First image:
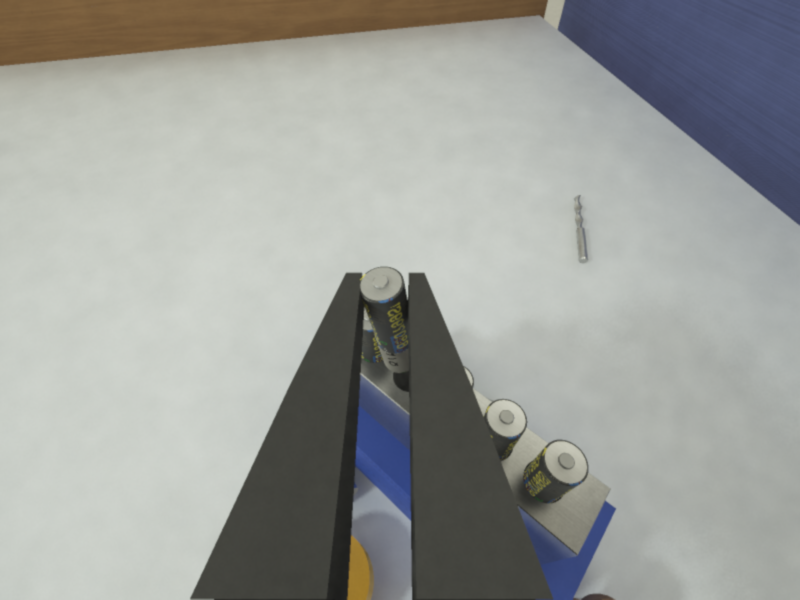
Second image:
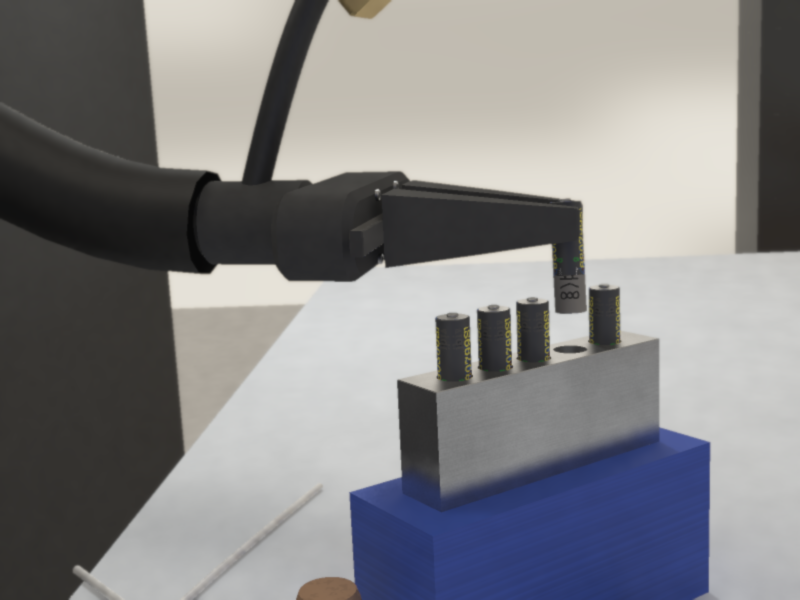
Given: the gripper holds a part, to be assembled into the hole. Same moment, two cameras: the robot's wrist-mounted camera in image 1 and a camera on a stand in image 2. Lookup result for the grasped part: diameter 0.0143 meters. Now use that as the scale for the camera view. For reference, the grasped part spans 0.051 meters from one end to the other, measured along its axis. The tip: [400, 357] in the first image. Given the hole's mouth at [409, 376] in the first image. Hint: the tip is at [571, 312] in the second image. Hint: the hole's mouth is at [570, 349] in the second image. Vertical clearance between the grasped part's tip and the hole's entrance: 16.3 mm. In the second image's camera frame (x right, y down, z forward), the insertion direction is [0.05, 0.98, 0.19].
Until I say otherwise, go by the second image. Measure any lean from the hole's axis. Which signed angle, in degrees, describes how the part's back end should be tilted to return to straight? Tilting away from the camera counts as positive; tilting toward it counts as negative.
-6°

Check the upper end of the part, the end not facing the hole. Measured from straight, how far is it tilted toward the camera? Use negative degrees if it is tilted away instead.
-6°

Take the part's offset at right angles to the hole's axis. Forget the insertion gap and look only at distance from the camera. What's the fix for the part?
Move it toward the camera.

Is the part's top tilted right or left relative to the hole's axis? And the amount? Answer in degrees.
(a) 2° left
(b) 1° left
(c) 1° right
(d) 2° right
a

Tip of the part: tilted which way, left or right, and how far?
2° to the right
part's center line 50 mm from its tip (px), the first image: [381, 283]
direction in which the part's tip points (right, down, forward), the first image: [0.12, 0.58, 0.81]
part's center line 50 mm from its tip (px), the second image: [565, 201]
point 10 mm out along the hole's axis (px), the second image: [569, 327]
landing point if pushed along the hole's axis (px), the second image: [571, 347]
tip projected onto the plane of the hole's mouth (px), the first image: [401, 375]
